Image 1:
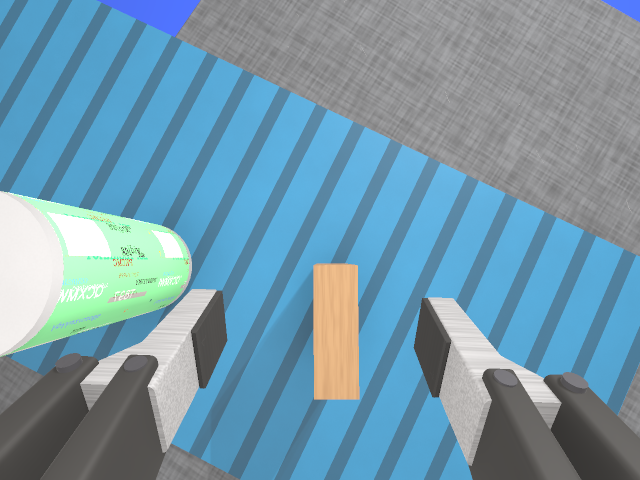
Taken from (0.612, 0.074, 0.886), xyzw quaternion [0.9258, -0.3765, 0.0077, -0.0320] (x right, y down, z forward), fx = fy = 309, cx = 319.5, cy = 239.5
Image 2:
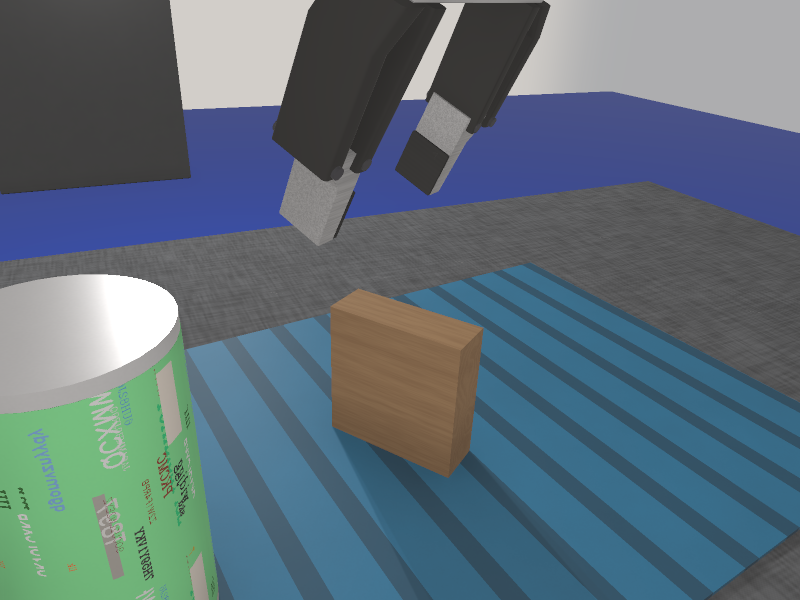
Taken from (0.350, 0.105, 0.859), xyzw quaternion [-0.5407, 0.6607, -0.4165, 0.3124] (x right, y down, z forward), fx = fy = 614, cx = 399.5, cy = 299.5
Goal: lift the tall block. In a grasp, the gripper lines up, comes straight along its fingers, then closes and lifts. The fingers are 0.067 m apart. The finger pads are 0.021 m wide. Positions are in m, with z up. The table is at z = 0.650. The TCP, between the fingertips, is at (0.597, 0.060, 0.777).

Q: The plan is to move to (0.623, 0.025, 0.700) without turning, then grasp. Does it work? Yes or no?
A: No

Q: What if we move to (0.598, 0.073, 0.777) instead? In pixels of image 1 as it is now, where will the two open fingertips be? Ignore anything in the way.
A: (200, 286) and (390, 293)

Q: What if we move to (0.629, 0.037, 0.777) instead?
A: (336, 299) and (529, 306)

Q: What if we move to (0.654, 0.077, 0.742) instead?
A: (311, 190) and (454, 195)

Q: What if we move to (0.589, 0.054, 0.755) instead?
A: (236, 330) and (397, 336)

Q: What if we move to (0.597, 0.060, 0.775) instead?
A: (227, 315) and (415, 321)

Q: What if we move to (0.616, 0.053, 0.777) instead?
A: (278, 292) and (469, 299)

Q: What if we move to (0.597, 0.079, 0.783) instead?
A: (180, 278) and (382, 285)

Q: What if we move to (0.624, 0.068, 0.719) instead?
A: (285, 250) and (409, 255)
